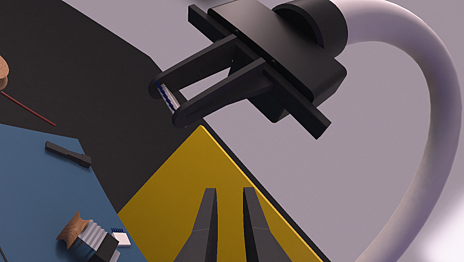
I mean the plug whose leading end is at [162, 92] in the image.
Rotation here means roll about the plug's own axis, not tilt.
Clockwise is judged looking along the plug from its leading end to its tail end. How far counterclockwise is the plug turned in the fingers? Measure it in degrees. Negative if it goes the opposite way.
-7
